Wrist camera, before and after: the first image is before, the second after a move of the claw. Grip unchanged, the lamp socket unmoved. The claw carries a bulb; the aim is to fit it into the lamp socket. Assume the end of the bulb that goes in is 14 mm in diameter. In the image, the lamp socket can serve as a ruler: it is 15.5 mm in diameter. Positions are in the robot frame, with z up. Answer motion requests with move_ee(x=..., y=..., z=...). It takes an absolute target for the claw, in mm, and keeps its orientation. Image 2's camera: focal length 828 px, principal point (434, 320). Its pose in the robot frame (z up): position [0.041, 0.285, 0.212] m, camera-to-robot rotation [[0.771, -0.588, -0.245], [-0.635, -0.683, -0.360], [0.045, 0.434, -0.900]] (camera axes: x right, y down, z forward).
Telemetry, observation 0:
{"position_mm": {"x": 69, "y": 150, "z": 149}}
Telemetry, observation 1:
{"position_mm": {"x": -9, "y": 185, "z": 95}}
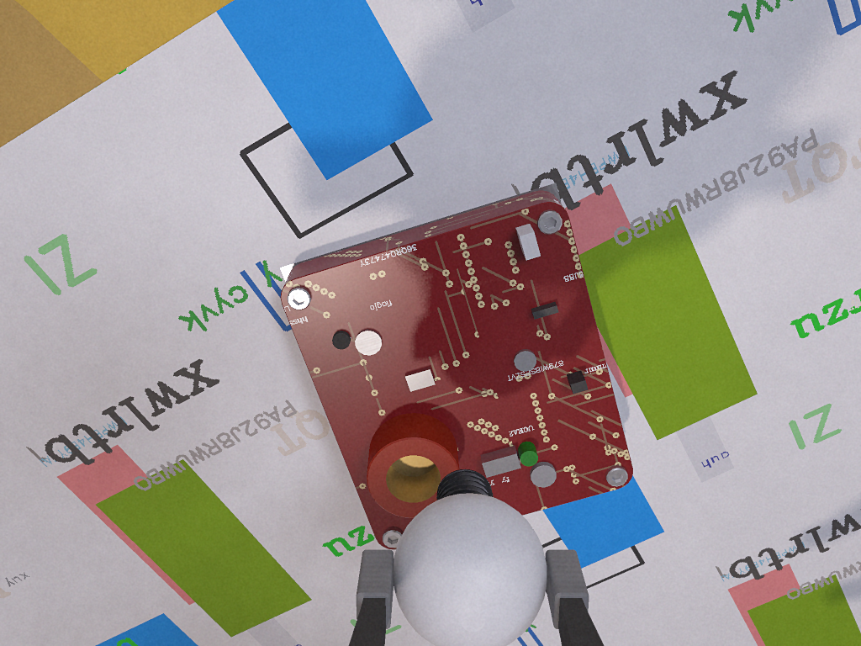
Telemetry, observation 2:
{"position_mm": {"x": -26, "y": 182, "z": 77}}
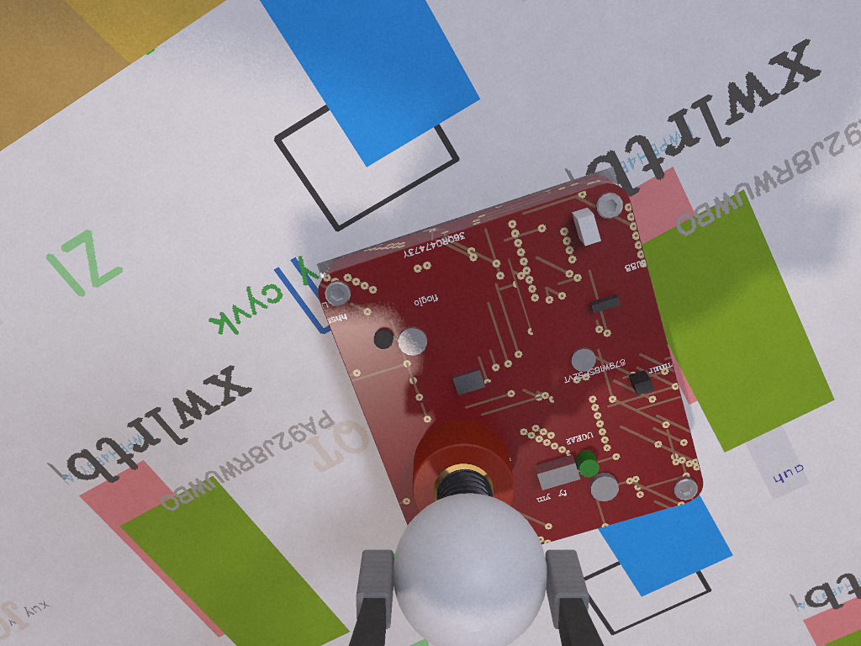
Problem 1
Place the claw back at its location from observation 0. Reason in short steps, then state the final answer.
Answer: Now at {"x": -26, "y": 182, "z": 77}
Move by {"x": 95, "y": -32, "z": 72}
x: -26 + 95 = 69
y: 182 - 32 = 150
z: 77 + 72 = 149
Answer: move_ee(x=69, y=150, z=149)

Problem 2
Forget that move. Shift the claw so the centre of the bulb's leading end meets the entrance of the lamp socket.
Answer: move_ee(x=-30, y=177, z=68)

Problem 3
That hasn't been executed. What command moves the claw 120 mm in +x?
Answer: move_ee(x=94, y=182, z=77)
